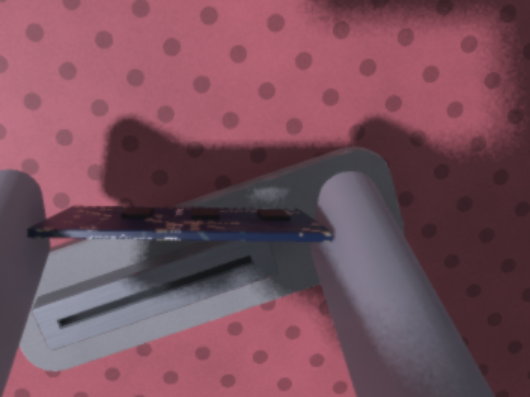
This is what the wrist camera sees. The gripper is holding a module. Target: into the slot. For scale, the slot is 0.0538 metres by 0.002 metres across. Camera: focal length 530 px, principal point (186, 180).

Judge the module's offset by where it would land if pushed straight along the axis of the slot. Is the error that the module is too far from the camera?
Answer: No
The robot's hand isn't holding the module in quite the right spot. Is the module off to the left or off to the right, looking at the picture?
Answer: It's off to the right.
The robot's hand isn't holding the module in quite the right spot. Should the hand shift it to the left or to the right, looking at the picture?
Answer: It should shift it to the left.
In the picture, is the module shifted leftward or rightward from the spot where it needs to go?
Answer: It's shifted rightward.
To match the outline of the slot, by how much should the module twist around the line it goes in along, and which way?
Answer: Anticlockwise, 19°.
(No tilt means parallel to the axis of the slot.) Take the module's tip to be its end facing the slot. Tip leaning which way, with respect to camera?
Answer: Away from the camera.
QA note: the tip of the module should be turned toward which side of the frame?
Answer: Left
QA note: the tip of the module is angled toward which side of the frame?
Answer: Right
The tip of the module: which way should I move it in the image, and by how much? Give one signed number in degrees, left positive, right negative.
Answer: 4°
